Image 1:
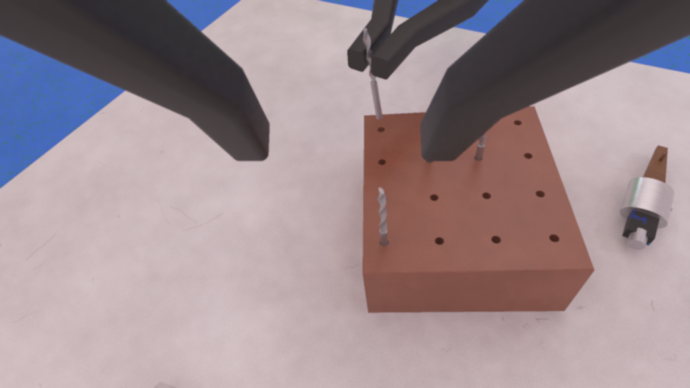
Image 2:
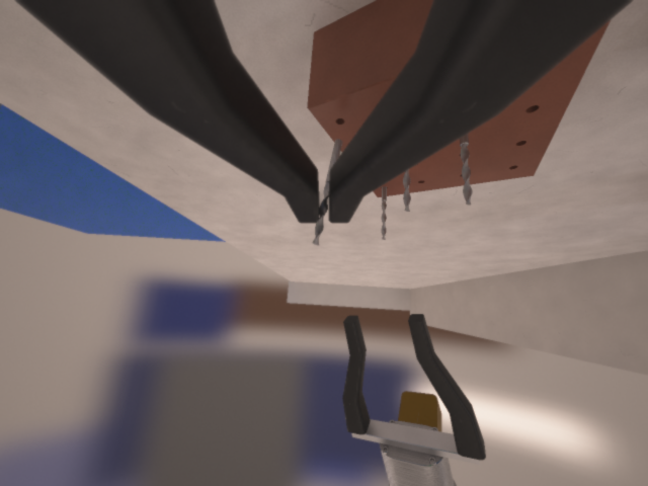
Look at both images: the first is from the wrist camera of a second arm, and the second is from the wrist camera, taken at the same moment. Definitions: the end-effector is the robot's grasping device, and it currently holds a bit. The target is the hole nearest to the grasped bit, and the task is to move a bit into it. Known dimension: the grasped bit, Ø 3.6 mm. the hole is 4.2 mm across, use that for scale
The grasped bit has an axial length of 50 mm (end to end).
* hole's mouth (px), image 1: (381, 129)
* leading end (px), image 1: (379, 118)
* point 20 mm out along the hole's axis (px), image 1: (379, 101)
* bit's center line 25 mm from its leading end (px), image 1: (372, 77)
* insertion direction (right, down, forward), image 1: [0.10, 0.62, 0.78]
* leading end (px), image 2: (338, 141)
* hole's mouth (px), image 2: (340, 121)
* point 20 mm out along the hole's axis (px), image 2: (338, 160)
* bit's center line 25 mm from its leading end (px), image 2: (328, 189)
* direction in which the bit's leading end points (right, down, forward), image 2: [0.20, -0.94, 0.28]
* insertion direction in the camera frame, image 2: [0.06, -0.97, 0.23]
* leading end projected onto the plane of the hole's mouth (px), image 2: (339, 123)
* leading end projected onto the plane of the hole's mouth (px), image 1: (380, 130)
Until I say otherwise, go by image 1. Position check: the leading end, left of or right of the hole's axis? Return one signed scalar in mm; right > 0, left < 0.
-1
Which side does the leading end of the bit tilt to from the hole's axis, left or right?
right
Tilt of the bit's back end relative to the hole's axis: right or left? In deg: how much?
5° left
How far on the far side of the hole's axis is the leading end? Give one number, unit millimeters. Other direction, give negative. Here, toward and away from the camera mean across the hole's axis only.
-1
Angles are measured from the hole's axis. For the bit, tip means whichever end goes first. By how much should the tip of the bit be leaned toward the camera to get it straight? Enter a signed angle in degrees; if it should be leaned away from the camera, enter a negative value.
-7°
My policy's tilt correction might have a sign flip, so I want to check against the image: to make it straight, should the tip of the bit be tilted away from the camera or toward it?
The tip should be tilted away from the camera.
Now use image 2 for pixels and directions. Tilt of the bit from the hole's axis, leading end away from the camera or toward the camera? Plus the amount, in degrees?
4° away
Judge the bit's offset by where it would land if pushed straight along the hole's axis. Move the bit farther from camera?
No
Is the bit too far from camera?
Yes
